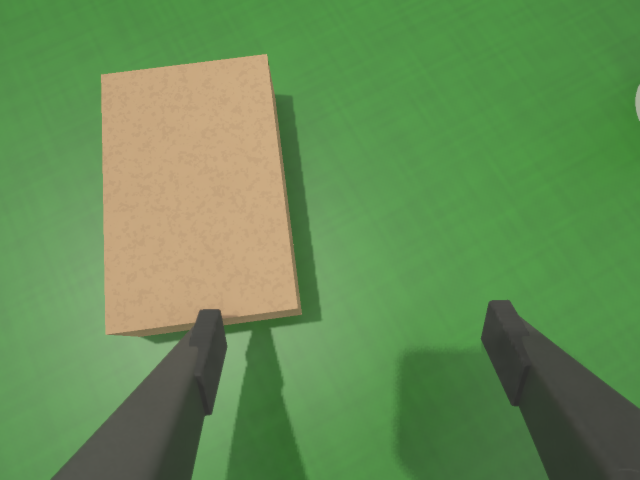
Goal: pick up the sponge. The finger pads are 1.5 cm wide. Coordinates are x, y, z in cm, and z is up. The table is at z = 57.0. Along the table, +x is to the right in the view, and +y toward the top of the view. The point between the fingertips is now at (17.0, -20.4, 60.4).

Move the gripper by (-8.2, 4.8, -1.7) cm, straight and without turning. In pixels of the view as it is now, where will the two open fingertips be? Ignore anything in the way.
(35, 207) and (251, 200)

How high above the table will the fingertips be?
1.8 cm

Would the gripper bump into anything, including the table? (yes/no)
yes

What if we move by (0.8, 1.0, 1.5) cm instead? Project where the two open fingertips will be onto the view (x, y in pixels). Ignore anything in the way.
(240, 292) and (524, 283)

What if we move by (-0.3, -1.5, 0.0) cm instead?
(214, 375) and (479, 367)
